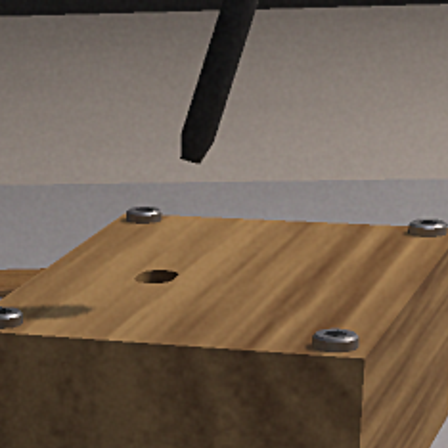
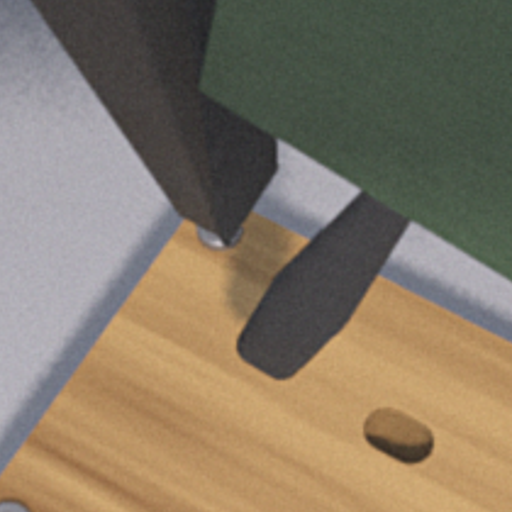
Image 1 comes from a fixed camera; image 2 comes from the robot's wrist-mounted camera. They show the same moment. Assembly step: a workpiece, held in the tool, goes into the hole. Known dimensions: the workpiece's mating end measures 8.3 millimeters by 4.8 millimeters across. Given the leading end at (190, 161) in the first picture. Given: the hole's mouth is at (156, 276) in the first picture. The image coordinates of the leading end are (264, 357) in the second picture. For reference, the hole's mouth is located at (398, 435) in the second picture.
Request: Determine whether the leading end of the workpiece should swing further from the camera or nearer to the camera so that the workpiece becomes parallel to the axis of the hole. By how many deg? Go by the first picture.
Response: Further, 12°

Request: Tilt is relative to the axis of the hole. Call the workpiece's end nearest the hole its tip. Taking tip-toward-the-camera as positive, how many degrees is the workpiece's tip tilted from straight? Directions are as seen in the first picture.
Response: 12 degrees

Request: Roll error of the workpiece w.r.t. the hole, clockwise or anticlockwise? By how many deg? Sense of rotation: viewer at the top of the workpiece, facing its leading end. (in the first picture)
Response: Anticlockwise, 2°

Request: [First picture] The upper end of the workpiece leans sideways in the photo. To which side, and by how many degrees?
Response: Right, 16°

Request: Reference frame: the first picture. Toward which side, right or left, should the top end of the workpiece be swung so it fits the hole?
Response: left

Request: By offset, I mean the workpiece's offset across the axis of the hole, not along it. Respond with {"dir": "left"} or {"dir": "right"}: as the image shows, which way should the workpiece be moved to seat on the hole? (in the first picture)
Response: {"dir": "left"}

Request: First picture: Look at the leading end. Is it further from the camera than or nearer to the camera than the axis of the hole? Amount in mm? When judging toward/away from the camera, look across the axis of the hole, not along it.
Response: Nearer, 17.8 mm

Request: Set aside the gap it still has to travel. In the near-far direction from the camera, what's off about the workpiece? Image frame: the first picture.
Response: It's too near the camera.

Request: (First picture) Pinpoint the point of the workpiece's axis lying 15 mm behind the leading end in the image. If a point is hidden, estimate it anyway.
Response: (218, 71)

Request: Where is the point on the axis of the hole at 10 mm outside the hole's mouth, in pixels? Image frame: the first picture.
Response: (157, 220)

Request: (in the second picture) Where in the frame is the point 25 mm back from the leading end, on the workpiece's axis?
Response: (292, 323)

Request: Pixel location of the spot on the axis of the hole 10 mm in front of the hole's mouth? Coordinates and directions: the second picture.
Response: (405, 404)

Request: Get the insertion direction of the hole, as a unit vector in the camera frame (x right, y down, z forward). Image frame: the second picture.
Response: [-0.02, 0.38, 0.93]

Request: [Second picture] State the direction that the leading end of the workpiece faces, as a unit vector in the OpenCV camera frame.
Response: [-0.14, 0.05, 0.99]

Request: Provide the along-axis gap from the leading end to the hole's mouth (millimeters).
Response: 23.5 mm

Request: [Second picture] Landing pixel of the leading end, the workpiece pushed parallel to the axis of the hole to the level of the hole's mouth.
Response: (264, 436)

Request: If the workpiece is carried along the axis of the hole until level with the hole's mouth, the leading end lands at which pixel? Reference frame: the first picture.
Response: (186, 301)

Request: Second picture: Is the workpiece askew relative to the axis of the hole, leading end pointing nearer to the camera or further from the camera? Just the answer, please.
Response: Further

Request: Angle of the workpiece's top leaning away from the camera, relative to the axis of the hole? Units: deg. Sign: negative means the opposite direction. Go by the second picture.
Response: -18
